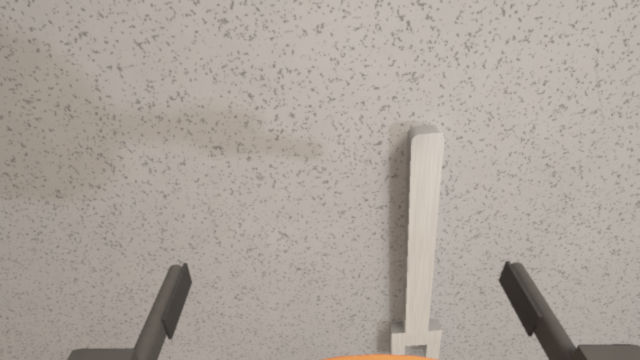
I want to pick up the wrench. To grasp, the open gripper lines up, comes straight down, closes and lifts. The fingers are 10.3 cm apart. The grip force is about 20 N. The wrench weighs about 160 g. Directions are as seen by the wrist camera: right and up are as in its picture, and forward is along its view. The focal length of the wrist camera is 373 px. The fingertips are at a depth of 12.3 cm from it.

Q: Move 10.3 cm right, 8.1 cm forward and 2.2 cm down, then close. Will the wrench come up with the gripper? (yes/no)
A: no

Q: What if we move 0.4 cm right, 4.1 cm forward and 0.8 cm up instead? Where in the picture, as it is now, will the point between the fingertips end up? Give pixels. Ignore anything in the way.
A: [349, 231]

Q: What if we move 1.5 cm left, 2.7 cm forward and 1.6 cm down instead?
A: [304, 294]

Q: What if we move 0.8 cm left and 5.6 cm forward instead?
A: [321, 243]

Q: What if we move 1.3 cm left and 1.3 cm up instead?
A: [307, 233]
